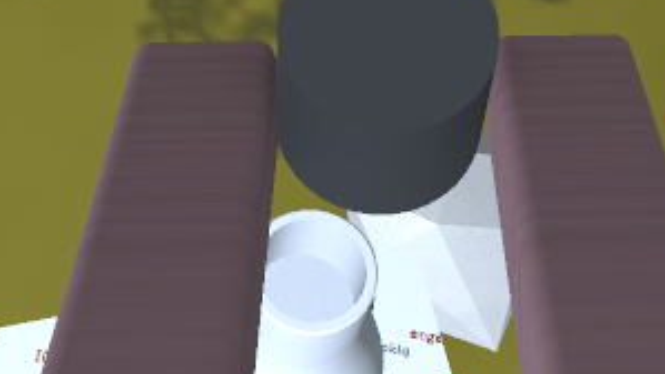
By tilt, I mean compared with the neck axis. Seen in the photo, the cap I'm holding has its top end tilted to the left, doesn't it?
Yes
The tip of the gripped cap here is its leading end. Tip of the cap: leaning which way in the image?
Right
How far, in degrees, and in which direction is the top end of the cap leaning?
5° to the left
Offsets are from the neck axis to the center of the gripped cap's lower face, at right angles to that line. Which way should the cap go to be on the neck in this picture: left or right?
left
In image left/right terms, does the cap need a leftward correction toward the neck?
Yes
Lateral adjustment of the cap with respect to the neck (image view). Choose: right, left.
Left
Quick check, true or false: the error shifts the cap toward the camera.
False
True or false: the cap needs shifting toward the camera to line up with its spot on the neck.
True
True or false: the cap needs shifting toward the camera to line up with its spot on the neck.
True
